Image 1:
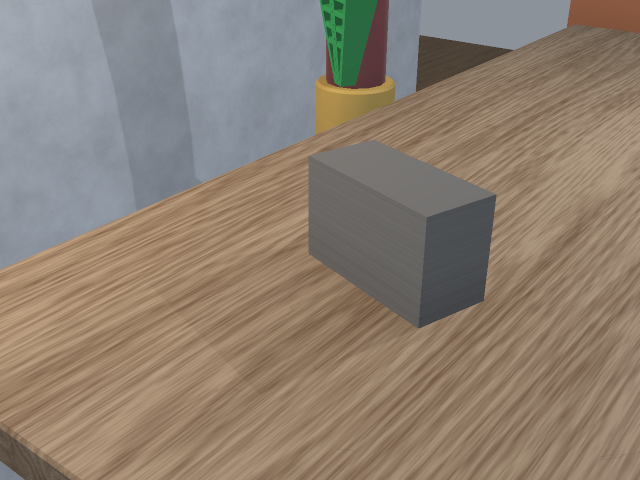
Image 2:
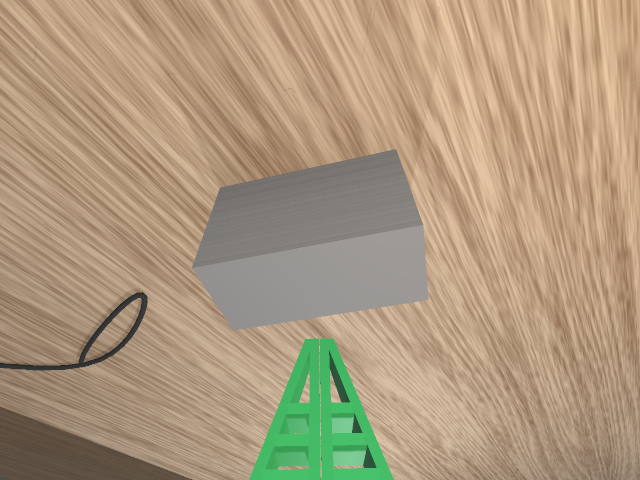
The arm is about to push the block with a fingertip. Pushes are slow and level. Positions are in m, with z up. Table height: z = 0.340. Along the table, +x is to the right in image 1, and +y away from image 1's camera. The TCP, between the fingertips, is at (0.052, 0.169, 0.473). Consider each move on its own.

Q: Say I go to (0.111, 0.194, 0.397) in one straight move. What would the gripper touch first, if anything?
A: The block

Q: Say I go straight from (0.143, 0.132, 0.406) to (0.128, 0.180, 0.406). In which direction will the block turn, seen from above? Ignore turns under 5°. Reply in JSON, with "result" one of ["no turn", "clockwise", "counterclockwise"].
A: {"result": "counterclockwise"}

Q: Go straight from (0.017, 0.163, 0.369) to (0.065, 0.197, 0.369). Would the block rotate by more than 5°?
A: Yes.
